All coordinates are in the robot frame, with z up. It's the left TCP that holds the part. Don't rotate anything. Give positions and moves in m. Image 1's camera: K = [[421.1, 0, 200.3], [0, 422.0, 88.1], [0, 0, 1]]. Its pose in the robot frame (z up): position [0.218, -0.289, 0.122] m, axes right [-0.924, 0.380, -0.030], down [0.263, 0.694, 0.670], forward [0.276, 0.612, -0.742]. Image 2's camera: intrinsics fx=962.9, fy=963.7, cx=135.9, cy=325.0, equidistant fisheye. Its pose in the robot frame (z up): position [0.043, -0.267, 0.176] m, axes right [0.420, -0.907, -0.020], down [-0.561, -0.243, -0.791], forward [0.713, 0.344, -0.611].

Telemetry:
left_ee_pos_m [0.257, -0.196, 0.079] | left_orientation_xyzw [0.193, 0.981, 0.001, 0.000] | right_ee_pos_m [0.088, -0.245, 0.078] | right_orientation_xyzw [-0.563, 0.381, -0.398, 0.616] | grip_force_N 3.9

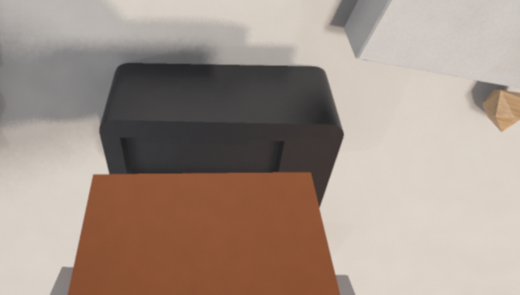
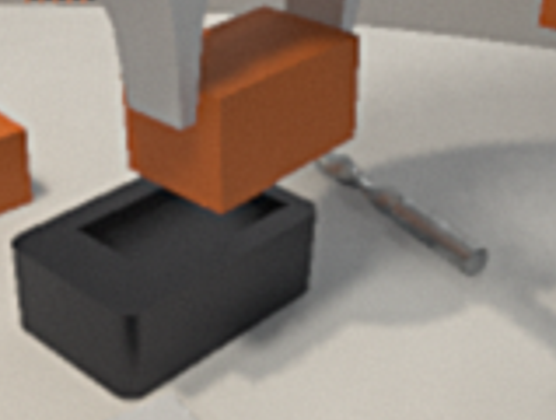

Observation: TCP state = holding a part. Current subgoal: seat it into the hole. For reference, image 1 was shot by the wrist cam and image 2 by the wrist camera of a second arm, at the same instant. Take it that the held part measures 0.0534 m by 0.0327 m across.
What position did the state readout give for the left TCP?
[0.257, -0.196, 0.079]

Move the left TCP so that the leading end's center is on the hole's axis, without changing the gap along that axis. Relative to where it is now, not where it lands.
[0.009, 0.021, 0.000]

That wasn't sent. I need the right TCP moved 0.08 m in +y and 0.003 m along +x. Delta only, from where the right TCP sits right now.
[0.003, 0.080, 0.000]
